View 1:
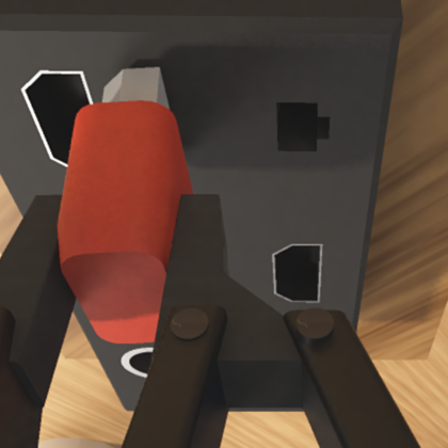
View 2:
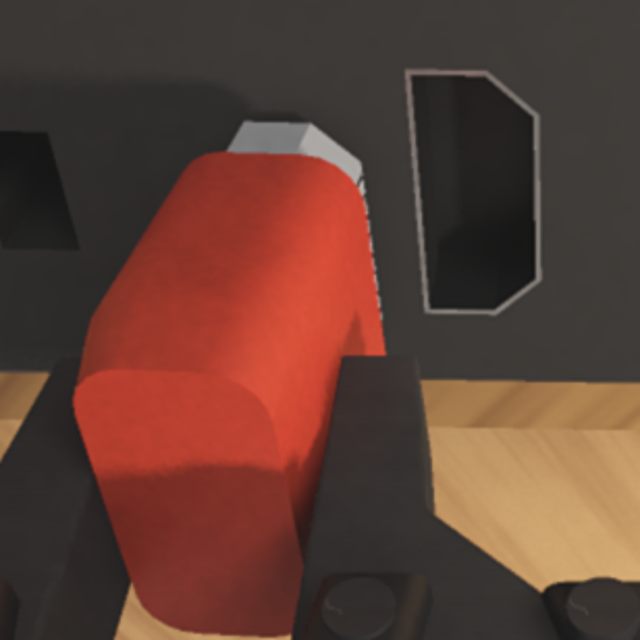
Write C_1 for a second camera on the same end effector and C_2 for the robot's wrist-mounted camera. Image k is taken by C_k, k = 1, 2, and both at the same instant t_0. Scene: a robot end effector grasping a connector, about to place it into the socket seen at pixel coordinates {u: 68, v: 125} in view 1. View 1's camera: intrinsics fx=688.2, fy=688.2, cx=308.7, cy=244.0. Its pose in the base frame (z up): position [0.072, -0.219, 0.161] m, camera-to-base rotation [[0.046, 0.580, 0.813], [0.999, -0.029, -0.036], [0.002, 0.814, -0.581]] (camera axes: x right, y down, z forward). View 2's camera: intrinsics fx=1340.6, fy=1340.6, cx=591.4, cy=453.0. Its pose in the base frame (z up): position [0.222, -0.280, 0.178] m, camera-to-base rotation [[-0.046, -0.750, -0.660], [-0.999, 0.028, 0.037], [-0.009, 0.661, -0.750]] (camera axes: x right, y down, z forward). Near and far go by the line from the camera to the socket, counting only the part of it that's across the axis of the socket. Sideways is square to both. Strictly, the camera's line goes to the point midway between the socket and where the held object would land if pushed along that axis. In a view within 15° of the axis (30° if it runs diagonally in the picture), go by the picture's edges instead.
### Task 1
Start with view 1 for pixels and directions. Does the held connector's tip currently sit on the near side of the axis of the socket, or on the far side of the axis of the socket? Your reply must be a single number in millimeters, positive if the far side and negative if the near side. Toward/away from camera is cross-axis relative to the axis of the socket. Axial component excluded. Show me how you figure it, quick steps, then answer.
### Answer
View 1: leading end at [144, 120], socket at [68, 125]
View 2: leading end at [319, 240], socket at [477, 200]
Let g be the gap along the axis, d the offset away from view 1's camera, and s the offset to the right in view 1
s ≈ 12.3 mm
In view 1 it looks -4.8 mm out along the axis: 0.74 g + 0.67 d - 0.04 s = -4.8
In view 2 it looks 5.8 mm out along the axis: 0.52 g - 0.84 d - 0.18 s = 5.8
Solving: g = 1.8 mm, d = -8.4 mm
Answer: -8.4
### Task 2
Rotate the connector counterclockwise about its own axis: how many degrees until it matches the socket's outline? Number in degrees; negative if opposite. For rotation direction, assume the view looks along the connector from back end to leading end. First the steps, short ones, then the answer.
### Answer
Across its leading end, its midline runs from [116, 122] to [172, 118]
Matched to the socket, that would run from [116, 121] to [172, 119]
So it's rolled about 1° counterclockwise
Answer: -1
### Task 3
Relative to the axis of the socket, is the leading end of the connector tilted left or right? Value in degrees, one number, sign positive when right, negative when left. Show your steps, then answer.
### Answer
Leading end at [144, 120]
30 mm back along its center line: [131, 262]
If it were straight, that would be at [117, 262]
The difference has a component of 14.0 px right
At about 6.84 px/mm, that's 14.0 / 6.84 = 2.0 mm
Its back end leans asin(2.0 / 30) = 4° that way, so its leading end points left
Answer: -4
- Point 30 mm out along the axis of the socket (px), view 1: [29, 263]
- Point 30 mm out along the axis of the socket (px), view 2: [448, 409]
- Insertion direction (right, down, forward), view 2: [0.01, -0.66, 0.75]
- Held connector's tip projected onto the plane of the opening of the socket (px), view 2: [323, 229]
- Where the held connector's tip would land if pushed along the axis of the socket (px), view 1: [145, 112]
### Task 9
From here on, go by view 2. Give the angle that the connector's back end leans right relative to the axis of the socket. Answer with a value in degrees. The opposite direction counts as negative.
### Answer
-4
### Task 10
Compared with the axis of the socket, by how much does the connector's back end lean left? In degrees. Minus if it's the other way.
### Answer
4
